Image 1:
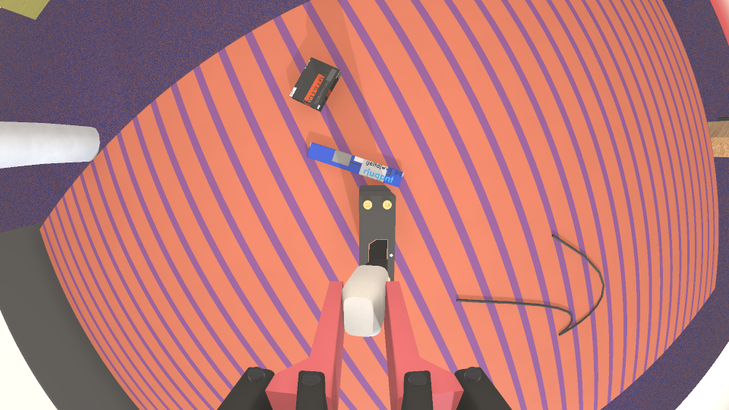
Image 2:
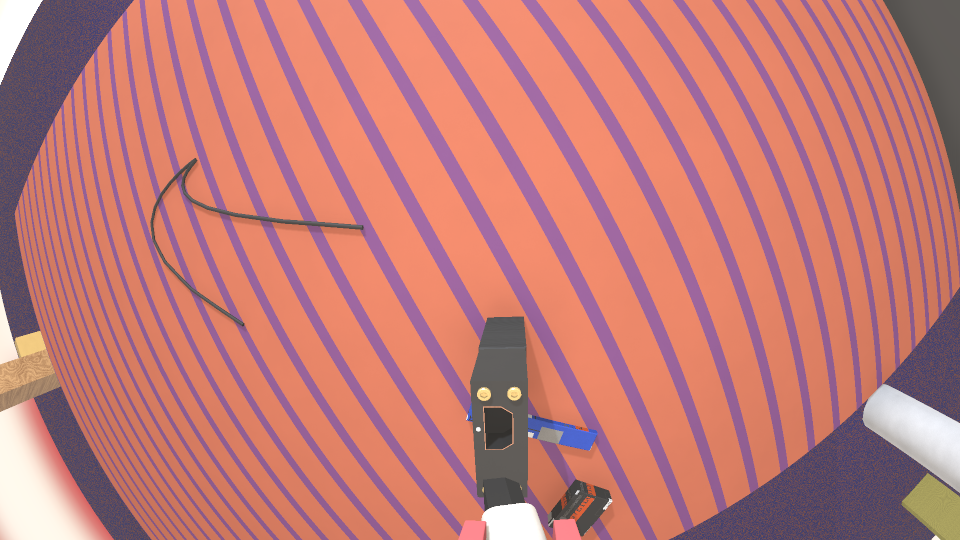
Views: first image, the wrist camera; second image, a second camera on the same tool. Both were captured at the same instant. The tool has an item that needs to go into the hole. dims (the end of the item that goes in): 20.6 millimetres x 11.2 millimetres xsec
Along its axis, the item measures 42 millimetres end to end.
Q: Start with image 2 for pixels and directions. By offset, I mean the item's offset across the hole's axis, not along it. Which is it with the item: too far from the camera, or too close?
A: Too far from the camera, 1.5 mm.

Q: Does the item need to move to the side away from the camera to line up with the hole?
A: No

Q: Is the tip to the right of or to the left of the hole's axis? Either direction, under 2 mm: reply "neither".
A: Right

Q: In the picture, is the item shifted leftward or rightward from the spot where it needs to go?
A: It's shifted rightward.

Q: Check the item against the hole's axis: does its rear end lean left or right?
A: Right

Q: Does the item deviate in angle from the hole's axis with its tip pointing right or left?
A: Left
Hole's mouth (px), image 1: (378, 255)
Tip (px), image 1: (376, 278)
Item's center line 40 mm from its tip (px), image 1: (359, 315)
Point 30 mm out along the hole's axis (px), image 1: (380, 271)
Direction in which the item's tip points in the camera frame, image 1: [0.19, -0.11, 0.97]
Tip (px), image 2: (501, 501)
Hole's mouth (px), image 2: (498, 429)
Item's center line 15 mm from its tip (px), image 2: (509, 532)
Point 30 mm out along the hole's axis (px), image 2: (494, 470)
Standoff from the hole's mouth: 45.0 mm
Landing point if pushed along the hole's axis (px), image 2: (505, 432)
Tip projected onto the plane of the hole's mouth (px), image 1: (373, 252)

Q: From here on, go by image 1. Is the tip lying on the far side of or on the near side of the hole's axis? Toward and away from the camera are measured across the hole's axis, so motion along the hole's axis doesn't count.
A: Near side

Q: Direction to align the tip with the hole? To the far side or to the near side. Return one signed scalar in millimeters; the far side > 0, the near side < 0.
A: 2.1

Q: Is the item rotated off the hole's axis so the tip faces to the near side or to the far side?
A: Far side

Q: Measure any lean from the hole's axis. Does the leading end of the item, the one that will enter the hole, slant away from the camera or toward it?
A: away
